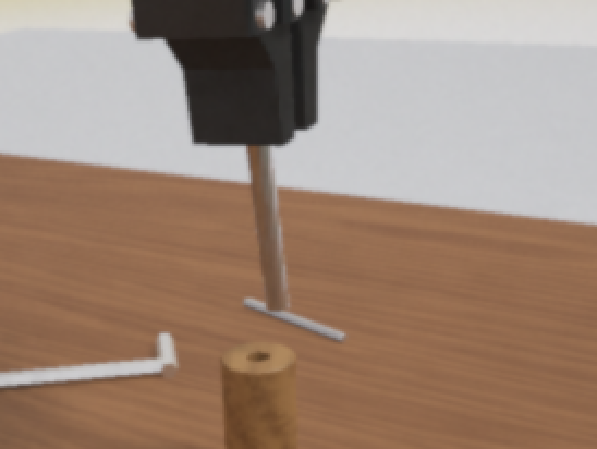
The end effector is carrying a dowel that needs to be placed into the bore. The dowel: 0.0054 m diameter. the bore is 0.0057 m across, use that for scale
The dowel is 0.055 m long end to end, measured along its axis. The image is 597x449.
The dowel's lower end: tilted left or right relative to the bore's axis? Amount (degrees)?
5 degrees right
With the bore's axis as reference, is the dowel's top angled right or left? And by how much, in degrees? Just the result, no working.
5 degrees left
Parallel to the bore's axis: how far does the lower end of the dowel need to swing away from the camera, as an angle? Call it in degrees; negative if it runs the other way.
-5
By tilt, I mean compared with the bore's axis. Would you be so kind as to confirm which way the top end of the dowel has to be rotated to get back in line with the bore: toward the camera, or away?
Away
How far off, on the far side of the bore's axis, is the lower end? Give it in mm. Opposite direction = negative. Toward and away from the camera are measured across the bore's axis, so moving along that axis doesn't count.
+1.8
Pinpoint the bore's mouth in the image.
x=258, y=356
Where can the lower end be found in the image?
x=277, y=306
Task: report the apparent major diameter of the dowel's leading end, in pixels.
23
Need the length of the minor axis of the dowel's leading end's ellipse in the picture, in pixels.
10
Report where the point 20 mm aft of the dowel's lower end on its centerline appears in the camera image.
x=268, y=225
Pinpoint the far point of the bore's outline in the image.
x=258, y=351
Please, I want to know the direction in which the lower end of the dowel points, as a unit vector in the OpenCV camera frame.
[0.15, 0.82, 0.55]
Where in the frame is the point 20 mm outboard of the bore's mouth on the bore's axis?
x=255, y=275
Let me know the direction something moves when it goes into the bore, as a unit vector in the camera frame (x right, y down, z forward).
[0.06, 0.87, 0.48]
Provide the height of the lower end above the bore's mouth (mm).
11.5
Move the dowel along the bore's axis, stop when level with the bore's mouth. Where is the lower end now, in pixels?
x=278, y=352
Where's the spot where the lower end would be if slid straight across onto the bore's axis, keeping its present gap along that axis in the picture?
x=256, y=310
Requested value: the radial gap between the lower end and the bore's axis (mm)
5.2
